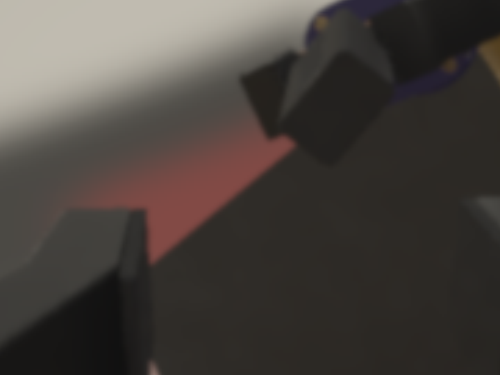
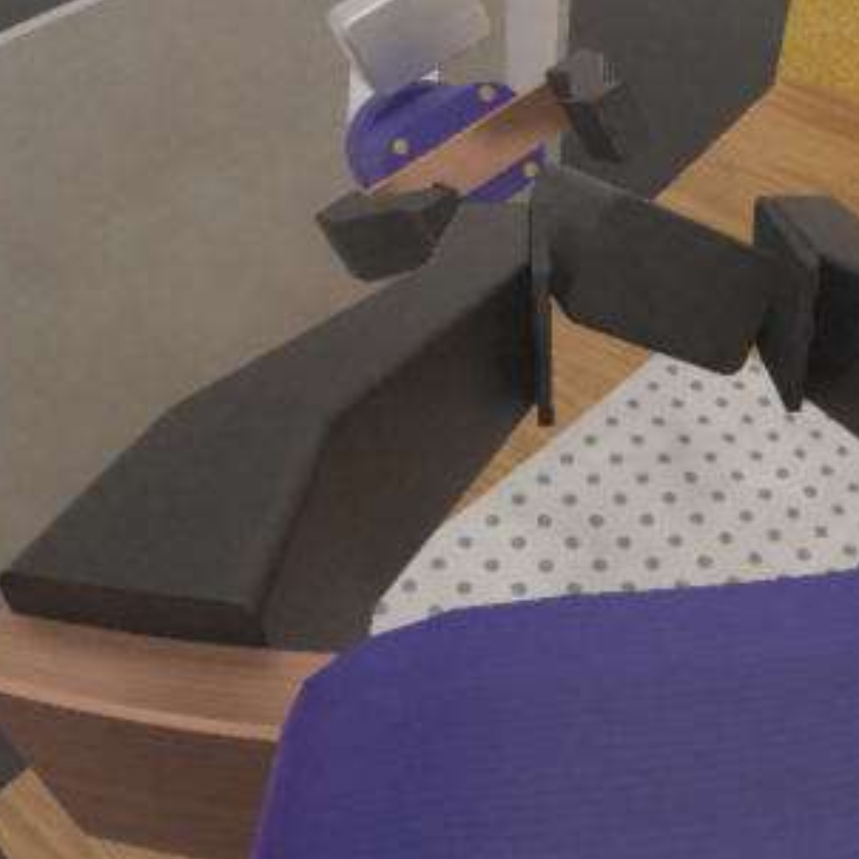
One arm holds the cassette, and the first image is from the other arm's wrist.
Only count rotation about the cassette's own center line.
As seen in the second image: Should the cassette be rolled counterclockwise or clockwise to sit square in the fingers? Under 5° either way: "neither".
counterclockwise

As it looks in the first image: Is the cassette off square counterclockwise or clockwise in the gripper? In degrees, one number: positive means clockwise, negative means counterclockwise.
-24

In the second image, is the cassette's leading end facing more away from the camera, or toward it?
away
